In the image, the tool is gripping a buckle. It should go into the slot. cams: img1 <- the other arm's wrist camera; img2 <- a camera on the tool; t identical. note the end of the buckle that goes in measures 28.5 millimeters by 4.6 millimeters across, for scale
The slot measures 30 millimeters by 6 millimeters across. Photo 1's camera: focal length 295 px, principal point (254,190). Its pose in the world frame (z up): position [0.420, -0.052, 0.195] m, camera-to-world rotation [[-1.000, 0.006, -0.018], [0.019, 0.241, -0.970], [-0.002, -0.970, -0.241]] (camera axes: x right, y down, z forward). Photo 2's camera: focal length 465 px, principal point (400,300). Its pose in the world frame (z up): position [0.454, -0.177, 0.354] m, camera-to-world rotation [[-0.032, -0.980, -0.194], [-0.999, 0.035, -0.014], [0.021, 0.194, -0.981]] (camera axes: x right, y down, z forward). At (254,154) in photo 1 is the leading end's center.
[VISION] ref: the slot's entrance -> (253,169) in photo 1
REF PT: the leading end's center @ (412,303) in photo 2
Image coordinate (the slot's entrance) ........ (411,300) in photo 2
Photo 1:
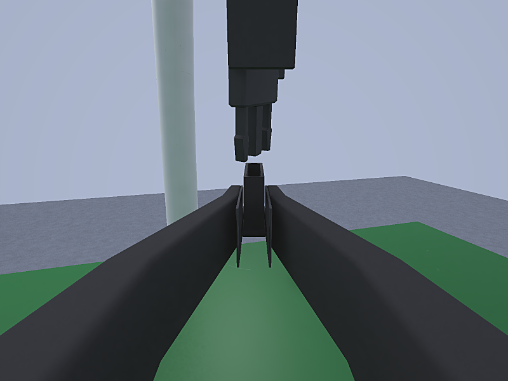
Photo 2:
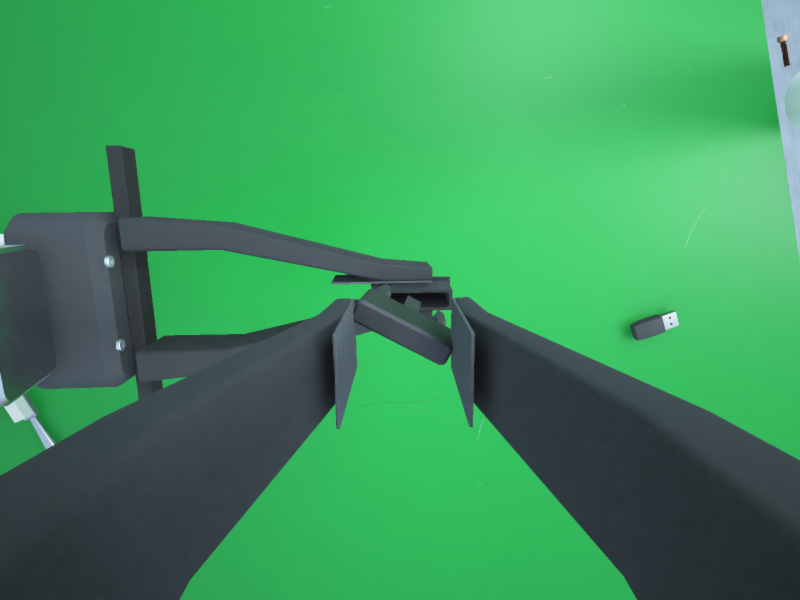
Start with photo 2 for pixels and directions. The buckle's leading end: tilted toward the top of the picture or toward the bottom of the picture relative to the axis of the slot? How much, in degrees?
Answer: 1 deg up
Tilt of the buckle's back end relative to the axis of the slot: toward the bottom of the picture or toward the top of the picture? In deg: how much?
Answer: 1 deg down
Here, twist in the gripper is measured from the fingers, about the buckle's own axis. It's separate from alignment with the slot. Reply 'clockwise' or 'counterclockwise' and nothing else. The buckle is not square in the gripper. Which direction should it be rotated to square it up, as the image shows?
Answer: counterclockwise
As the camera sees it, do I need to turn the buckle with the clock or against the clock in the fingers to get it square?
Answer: against
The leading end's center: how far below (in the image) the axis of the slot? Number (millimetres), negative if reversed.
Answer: 0.0
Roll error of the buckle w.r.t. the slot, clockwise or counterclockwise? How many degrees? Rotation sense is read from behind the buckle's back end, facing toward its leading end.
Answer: 27 deg clockwise
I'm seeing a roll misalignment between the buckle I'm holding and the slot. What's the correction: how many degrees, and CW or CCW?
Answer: 27° CCW
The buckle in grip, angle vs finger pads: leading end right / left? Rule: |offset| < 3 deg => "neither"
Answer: right
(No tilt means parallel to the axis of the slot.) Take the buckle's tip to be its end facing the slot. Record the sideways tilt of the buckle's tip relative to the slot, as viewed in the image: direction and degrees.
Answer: Right, 6°
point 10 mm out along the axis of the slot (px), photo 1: (253,147)
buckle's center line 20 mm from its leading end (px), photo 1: (254,108)
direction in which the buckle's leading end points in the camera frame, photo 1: [-0.02, 0.93, 0.36]
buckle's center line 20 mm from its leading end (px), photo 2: (407,316)
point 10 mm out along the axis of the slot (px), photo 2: (412,305)
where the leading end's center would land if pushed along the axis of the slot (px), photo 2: (411,300)
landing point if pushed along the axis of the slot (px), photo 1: (254,169)
